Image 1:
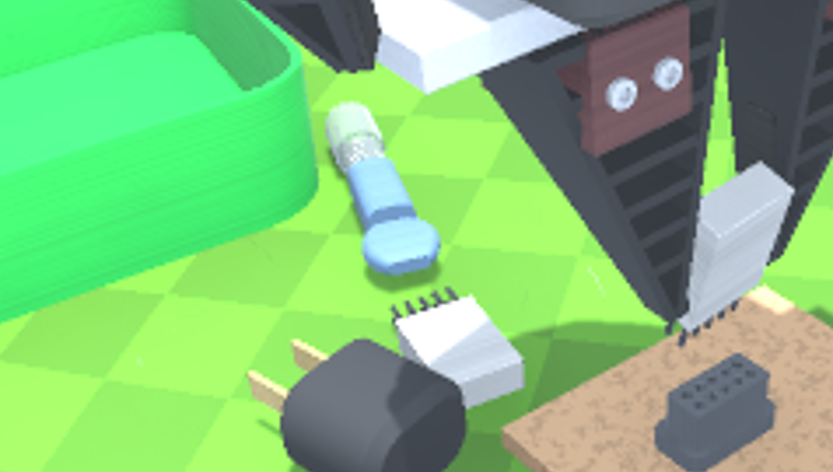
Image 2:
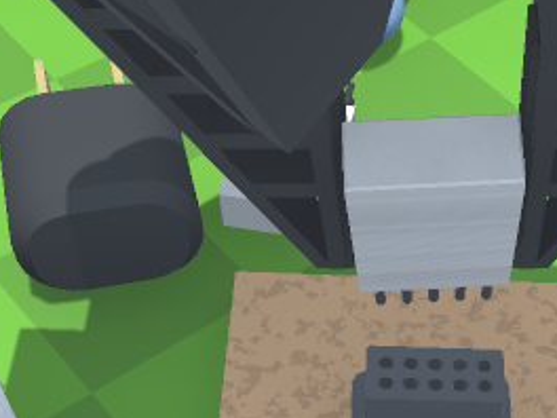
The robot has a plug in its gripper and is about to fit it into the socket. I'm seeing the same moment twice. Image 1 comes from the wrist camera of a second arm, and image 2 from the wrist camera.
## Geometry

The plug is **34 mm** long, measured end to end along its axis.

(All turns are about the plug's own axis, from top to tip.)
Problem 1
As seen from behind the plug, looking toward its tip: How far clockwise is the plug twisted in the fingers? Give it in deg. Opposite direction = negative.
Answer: -3
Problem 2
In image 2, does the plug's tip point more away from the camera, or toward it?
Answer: Away
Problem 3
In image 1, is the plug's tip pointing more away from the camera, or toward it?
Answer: Away
